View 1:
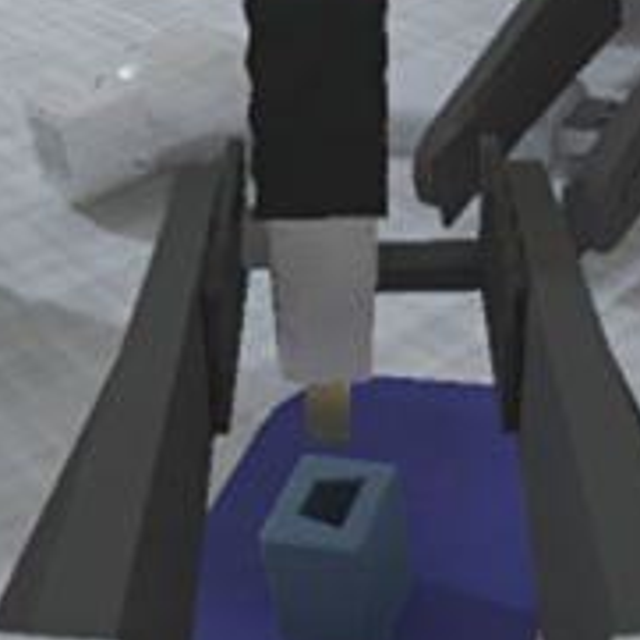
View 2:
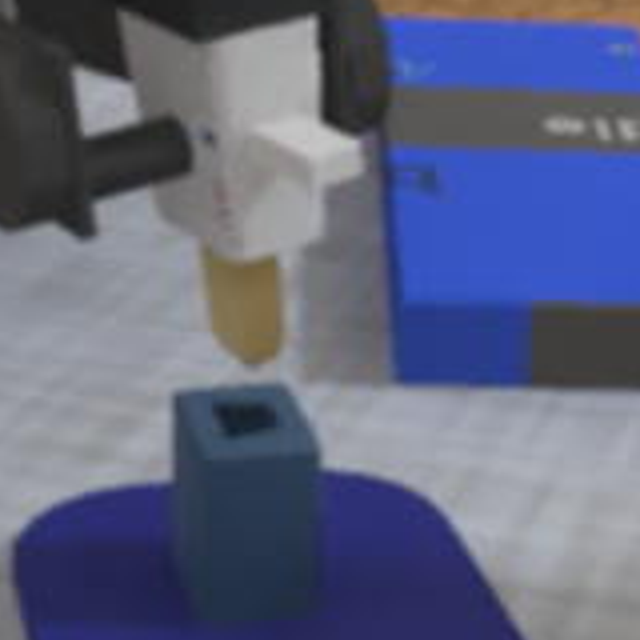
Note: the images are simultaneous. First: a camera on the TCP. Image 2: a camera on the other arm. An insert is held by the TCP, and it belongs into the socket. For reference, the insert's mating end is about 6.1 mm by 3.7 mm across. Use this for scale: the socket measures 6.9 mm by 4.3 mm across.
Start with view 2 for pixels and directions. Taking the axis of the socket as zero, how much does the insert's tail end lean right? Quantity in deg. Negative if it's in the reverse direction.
-6

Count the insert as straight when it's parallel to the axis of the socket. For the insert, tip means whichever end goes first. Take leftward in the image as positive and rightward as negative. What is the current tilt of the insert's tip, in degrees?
-6°

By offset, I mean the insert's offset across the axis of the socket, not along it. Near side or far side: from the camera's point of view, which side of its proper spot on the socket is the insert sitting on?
Near side

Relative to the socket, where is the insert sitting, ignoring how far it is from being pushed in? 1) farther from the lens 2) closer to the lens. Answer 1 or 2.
2

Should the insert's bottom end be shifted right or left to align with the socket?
Left

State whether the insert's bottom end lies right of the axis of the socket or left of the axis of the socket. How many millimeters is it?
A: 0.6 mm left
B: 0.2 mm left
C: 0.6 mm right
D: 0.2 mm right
C

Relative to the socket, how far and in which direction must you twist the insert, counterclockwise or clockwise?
Twist it 18° clockwise.

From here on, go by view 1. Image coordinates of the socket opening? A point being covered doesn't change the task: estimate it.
[330, 499]

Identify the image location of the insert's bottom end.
[329, 430]

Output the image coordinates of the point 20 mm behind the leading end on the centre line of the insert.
[324, 244]

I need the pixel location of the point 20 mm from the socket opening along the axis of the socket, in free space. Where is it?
[300, 319]

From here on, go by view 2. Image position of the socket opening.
[245, 416]

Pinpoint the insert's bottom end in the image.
[253, 355]

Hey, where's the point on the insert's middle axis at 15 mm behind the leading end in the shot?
[232, 167]

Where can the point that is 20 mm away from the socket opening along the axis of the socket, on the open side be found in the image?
[246, 170]

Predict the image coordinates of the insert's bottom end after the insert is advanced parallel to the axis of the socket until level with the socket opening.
[253, 429]

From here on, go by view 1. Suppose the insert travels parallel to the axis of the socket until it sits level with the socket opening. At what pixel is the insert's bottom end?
[337, 482]
